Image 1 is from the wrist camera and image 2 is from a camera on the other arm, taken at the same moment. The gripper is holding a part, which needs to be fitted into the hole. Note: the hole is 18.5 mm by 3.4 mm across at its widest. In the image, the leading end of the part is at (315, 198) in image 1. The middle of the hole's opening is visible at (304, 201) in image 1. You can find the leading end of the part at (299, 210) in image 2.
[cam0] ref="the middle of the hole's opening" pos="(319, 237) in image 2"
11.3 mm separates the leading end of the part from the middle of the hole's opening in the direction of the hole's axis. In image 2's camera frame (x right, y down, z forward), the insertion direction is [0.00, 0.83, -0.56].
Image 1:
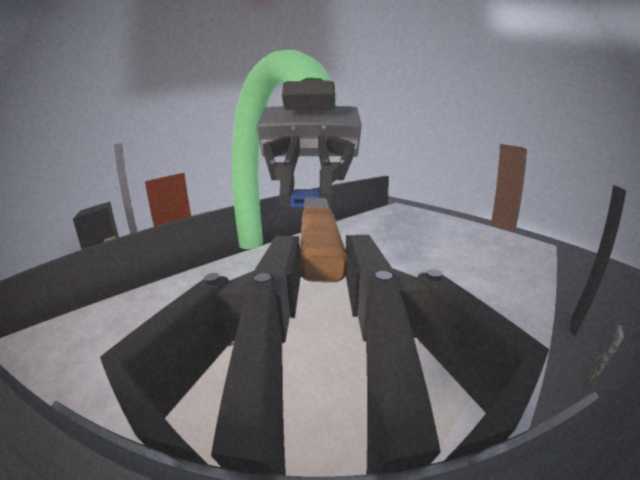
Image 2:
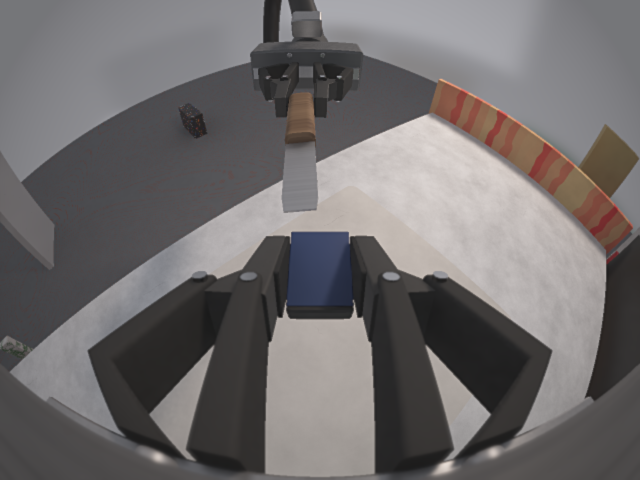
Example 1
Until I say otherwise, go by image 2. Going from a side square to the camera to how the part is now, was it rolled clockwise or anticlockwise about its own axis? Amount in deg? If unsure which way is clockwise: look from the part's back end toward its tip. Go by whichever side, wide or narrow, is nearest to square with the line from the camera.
7 deg clockwise
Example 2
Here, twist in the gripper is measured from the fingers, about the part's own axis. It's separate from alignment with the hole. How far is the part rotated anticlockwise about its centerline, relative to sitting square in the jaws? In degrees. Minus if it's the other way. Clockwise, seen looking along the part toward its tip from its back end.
-5
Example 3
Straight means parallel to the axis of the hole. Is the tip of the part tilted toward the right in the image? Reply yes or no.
yes
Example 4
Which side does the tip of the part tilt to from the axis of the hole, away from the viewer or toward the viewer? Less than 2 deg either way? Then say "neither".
neither
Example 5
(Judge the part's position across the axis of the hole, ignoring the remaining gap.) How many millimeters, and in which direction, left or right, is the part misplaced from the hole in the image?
9.5 mm, left
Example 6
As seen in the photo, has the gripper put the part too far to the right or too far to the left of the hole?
It has put it too far to the left.
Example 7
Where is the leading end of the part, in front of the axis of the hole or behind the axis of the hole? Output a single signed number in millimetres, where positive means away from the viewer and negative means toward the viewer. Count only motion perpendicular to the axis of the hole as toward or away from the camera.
-4.8
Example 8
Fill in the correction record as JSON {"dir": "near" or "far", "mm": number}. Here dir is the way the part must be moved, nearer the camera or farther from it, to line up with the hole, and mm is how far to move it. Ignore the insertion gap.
{"dir": "far", "mm": 4.8}
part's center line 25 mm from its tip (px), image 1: (316, 205)
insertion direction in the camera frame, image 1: [0.00, -0.36, 0.93]
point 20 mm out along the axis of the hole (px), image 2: (319, 204)
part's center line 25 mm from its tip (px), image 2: (300, 175)
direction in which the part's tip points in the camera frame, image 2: [0.05, 0.82, -0.57]
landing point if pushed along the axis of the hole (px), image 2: (298, 230)
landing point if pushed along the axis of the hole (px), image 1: (315, 195)
